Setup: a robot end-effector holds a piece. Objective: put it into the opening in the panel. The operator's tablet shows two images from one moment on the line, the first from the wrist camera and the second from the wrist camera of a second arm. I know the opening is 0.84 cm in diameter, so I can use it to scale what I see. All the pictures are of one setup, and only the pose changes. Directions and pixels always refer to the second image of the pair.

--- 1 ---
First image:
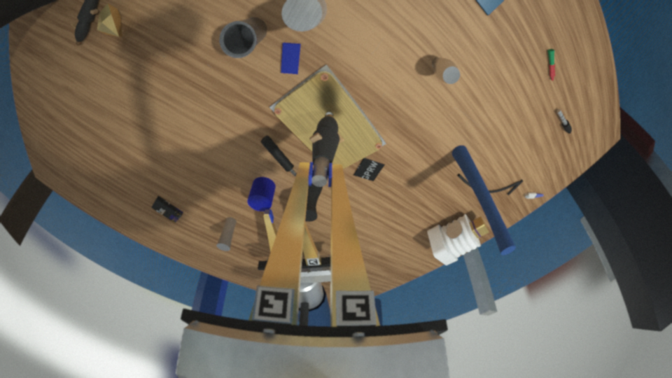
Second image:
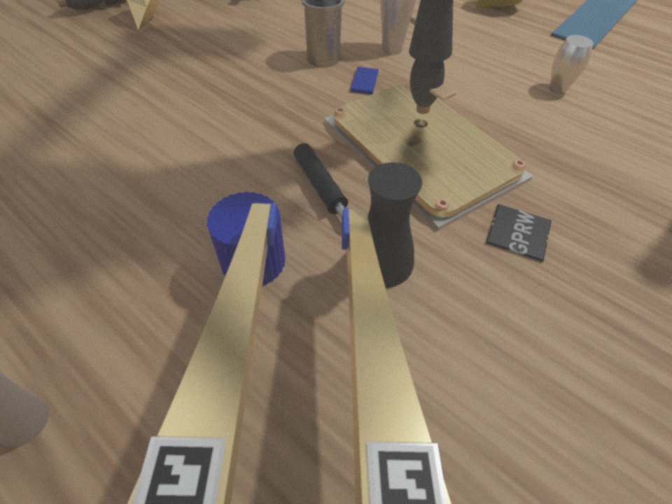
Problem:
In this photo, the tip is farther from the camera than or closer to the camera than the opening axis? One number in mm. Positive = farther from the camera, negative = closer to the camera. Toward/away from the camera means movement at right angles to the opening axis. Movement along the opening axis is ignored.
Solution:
2.3

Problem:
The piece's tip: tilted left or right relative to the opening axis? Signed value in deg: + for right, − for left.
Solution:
3.7
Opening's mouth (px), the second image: (420,123)
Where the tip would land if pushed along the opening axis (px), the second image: (420,121)
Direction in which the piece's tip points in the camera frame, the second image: [0.05, 0.61, 0.79]
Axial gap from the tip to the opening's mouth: 7.3 mm

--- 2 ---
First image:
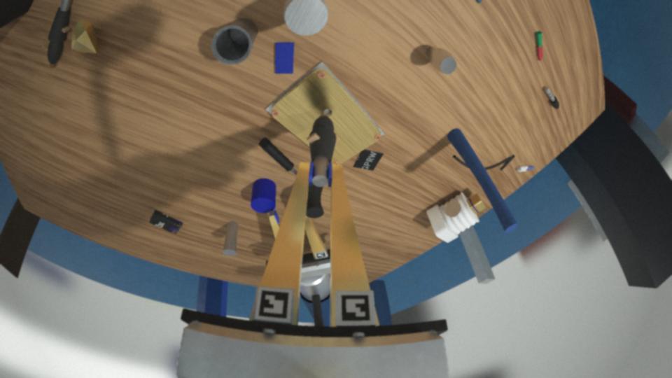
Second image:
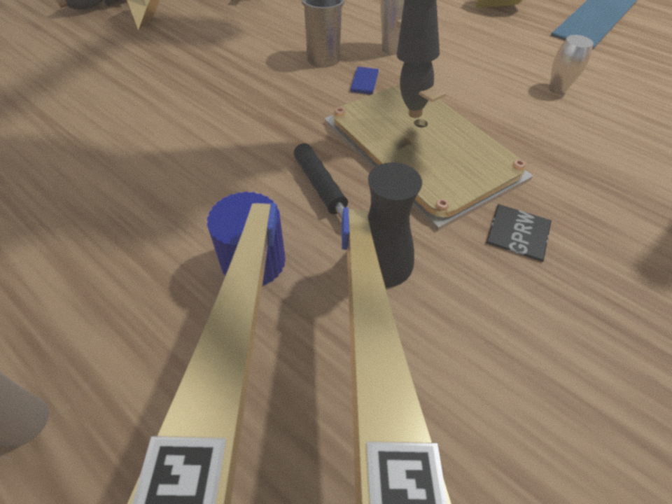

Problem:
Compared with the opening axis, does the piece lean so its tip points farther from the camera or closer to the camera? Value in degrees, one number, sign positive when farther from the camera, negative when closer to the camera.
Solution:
-2.8

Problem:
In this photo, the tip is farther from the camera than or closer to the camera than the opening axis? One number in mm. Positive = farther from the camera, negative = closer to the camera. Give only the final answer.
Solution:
-1.5

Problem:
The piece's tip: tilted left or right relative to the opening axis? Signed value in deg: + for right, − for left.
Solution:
7.4
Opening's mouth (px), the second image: (420,123)
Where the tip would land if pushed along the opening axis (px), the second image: (413,123)
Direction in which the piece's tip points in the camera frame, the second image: [0.10, 0.67, 0.74]
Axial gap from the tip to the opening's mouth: 6.3 mm

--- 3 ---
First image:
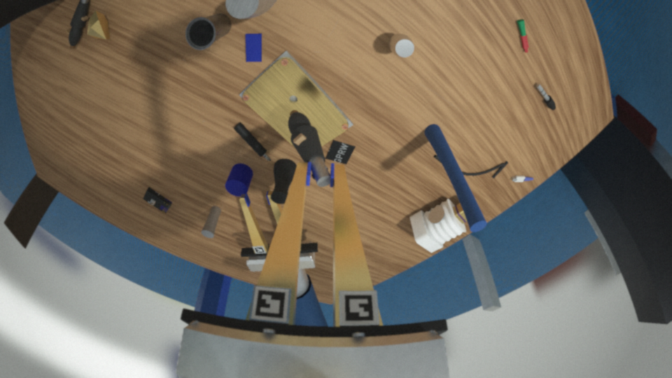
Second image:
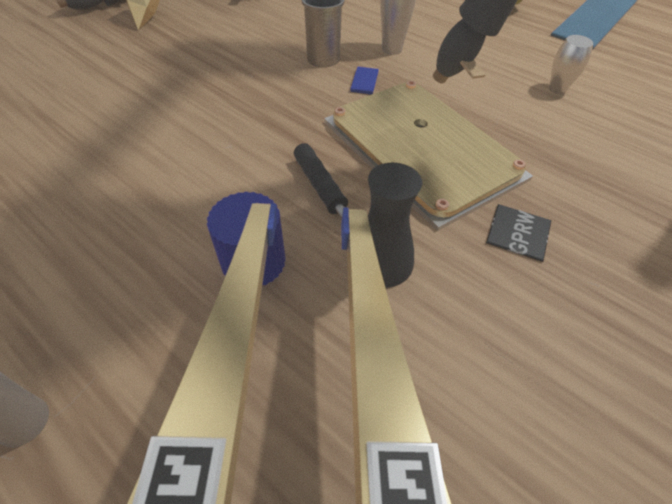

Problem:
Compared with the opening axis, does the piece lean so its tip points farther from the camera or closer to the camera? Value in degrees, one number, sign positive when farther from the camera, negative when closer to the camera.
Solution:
2.7

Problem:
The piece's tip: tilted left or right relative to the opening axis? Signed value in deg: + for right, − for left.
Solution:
-21.1
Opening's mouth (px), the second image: (420,123)
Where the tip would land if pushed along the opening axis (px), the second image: (428,124)
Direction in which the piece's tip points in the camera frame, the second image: [-0.35, 0.46, 0.81]
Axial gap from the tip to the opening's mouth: 29.0 mm
